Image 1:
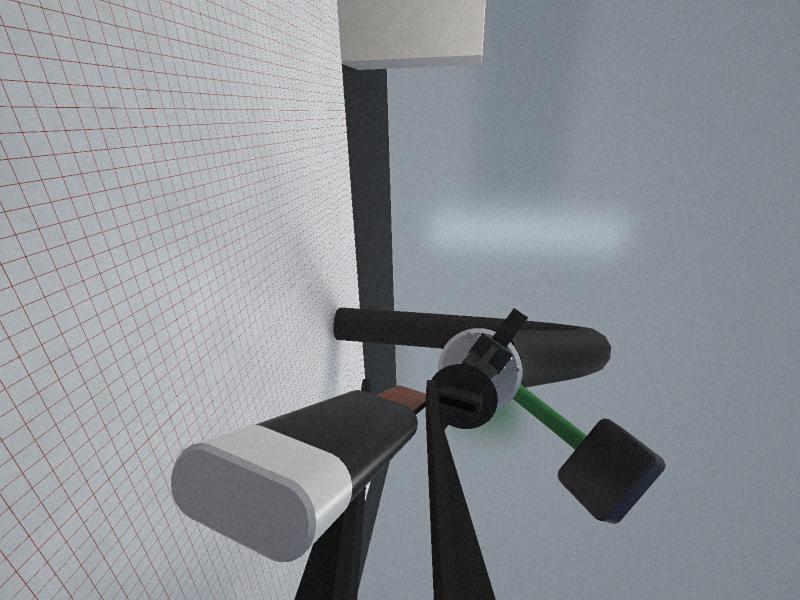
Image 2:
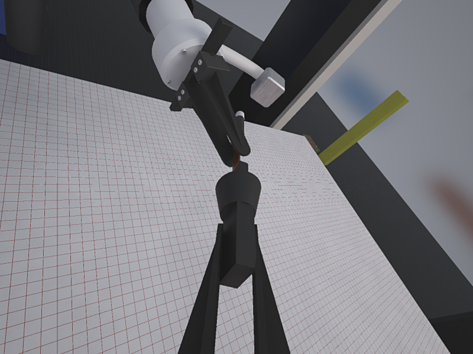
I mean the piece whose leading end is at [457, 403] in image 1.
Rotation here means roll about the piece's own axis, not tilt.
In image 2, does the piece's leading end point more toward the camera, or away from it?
Away
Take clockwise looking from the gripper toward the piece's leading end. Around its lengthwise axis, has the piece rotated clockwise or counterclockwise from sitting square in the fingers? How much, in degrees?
Clockwise, 23°
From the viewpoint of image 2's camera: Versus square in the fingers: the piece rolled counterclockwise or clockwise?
Clockwise
